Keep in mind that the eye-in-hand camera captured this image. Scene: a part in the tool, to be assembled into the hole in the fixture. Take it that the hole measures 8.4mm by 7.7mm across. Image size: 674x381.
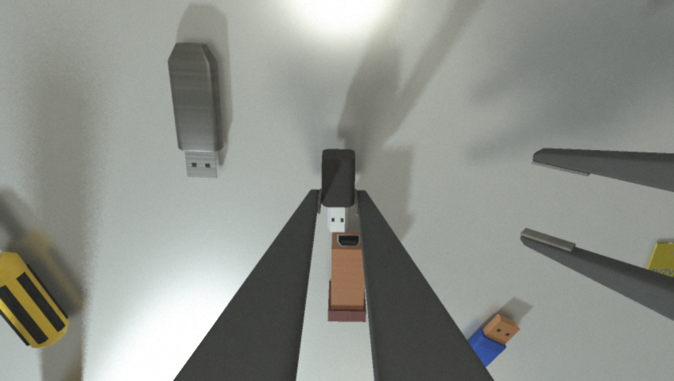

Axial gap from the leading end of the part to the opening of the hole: 6.4 mm
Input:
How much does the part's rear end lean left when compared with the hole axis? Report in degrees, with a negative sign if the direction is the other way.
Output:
0
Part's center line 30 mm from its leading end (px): (338, 158)
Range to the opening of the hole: 17.9 cm
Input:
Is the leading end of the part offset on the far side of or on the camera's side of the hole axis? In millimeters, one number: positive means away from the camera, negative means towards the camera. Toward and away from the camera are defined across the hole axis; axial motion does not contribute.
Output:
-0.6
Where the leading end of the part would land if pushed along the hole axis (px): (337, 240)
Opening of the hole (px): (348, 240)
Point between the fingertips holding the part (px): (338, 193)
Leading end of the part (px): (337, 227)
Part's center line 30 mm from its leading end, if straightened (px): (338, 158)
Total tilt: 0°
